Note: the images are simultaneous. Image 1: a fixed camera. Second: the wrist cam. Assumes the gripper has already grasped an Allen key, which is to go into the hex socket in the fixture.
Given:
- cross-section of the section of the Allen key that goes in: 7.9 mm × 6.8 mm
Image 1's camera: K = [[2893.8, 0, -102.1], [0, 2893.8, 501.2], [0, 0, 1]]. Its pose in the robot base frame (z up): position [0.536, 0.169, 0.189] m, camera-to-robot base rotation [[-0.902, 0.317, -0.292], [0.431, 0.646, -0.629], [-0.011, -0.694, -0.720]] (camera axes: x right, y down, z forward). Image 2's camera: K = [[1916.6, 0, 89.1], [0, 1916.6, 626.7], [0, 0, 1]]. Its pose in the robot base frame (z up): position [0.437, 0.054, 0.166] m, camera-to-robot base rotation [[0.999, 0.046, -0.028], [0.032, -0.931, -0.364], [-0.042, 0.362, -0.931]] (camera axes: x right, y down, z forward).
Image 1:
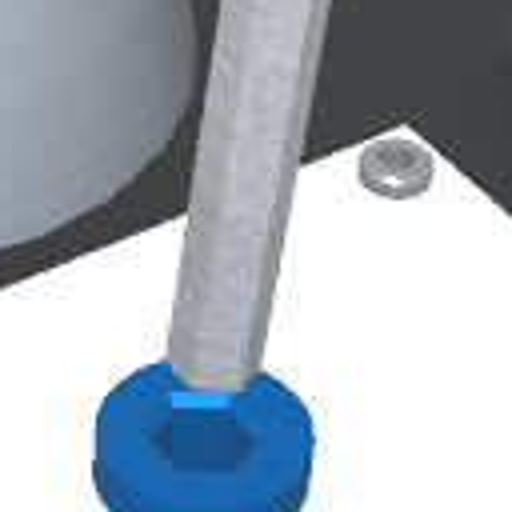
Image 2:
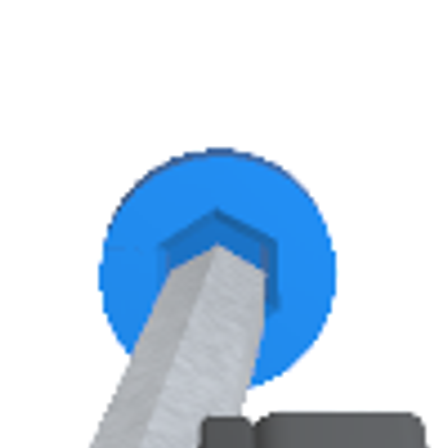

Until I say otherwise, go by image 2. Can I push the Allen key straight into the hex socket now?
Not yet. Swing the Allen key's tail end 6 degrees right, pivoting on its tip. Turn it 3 degrees counterclockwise, as seen from its tail end. Then guide it straight in.
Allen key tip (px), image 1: [211, 367]
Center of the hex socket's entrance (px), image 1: [204, 431]
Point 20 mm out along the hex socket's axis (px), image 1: [221, 248]
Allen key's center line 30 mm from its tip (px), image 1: [266, 53]
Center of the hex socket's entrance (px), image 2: [217, 278]
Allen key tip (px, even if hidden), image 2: [217, 297]
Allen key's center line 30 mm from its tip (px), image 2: [176, 416]
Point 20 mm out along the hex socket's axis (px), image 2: [223, 336]
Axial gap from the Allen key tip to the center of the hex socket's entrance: 7.2 mm
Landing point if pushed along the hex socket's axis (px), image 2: [216, 278]
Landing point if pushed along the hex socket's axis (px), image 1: [206, 430]

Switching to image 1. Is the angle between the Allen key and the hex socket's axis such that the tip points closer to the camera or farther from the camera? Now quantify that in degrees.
Closer, 5 degrees
